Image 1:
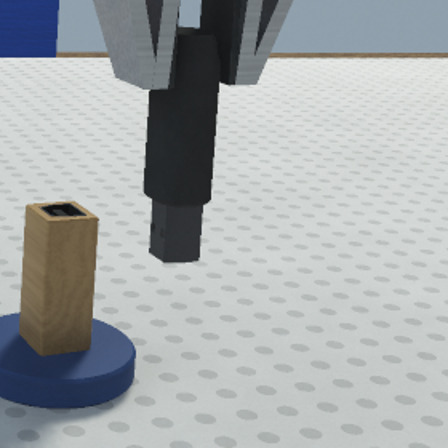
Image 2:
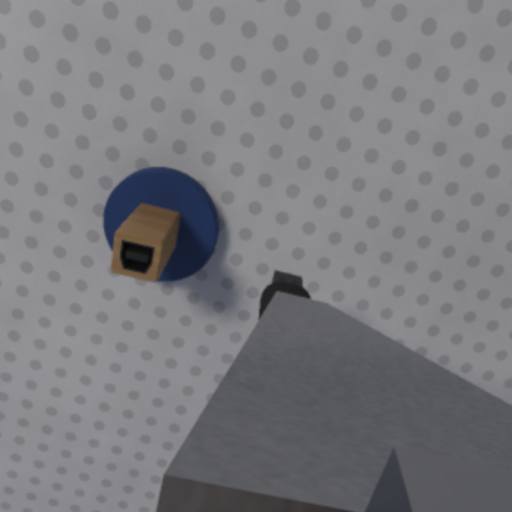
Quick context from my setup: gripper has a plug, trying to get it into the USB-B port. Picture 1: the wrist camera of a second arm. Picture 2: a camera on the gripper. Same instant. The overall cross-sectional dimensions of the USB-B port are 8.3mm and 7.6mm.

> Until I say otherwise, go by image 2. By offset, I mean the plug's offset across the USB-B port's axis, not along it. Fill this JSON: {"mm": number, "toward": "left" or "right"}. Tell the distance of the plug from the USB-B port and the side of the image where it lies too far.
{"mm": 42.3, "toward": "right"}
